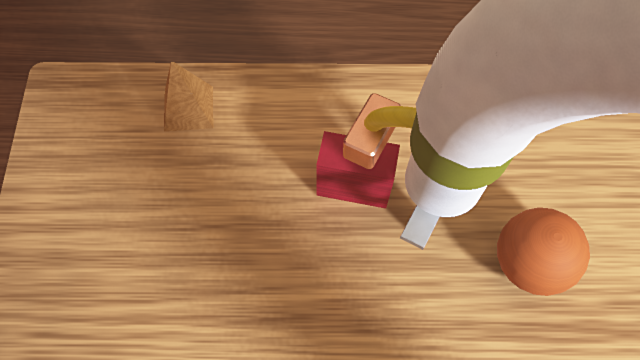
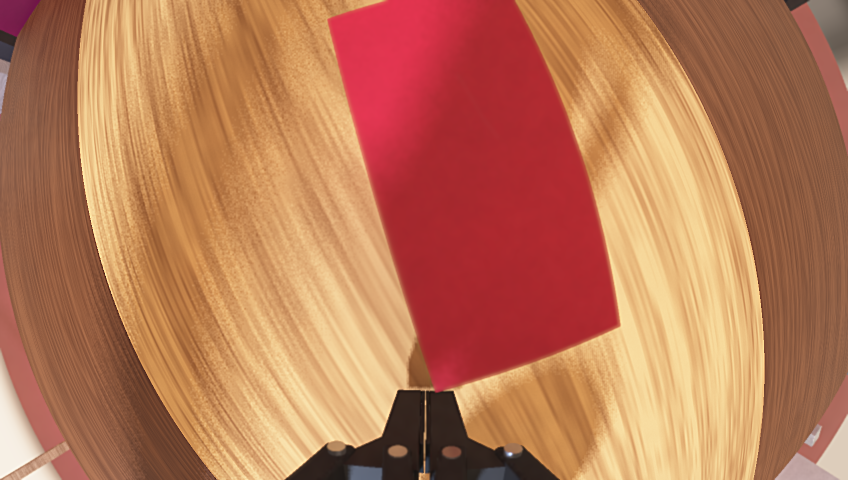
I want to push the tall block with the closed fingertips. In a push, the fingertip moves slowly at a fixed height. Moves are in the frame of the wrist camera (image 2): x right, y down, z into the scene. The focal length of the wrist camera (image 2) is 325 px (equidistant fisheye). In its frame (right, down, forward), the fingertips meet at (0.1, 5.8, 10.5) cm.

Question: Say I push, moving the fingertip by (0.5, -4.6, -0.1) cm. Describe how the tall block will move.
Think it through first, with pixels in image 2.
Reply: The push goes from (425, 404) to (442, 278).
In image 2, it goes mostly up.
The center of mass is at (459, 187). Projected to the push's height, it's at (451, 197).
The push's line passes through the center of mass.
Pushing up, through the center of mass, slides it with almost no turn.
Answer: It slides along with almost no turn.
